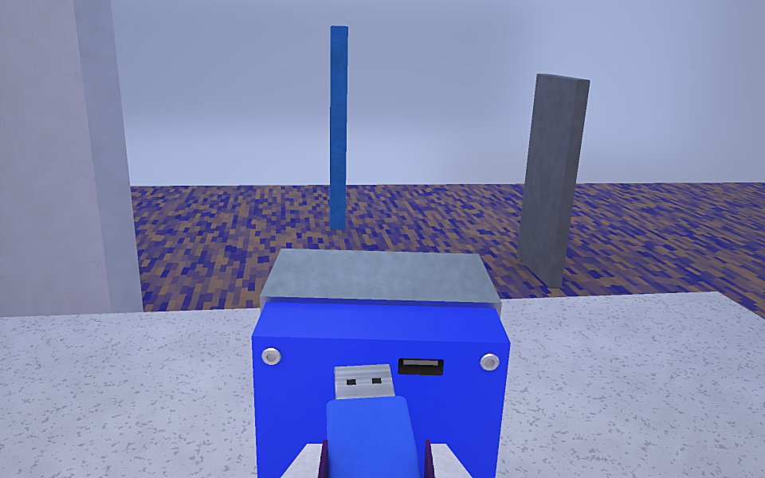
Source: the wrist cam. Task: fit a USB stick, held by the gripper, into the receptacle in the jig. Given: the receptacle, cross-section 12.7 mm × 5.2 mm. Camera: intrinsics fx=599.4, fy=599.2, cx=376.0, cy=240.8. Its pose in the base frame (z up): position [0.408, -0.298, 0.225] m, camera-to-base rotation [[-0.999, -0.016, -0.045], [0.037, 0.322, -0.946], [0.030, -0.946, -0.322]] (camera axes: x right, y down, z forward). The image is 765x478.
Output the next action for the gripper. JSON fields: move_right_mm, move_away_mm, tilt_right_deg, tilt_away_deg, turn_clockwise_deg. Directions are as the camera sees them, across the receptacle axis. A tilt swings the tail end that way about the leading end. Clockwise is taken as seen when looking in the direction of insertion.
{"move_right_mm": 14.4, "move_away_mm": 18.5, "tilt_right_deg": -5, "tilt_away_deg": -7, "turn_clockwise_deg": 2}

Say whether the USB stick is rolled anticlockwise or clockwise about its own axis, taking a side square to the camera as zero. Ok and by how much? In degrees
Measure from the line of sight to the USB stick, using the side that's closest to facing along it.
Clockwise, 5°

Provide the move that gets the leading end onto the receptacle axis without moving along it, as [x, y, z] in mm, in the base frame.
[-16.0, 0.6, -17.1]

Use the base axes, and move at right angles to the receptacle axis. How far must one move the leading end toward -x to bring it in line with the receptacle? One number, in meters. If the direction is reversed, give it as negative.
0.0160

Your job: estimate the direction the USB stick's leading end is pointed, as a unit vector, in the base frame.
[0.06, -0.99, 0.11]

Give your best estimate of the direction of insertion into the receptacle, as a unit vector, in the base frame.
[-0.04, -1.00, 0.00]
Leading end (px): [362, 373]
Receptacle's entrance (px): [420, 366]
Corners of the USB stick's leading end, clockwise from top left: [334, 366], [389, 363], [389, 379], [334, 382]
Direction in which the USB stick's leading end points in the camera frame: [-0.09, -0.43, 0.90]
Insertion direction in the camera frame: [0.00, -0.32, 0.95]
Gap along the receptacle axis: 0.0324 m
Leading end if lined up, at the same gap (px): [430, 440]
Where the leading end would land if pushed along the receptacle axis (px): [364, 309]
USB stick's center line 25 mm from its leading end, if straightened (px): [358, 447]
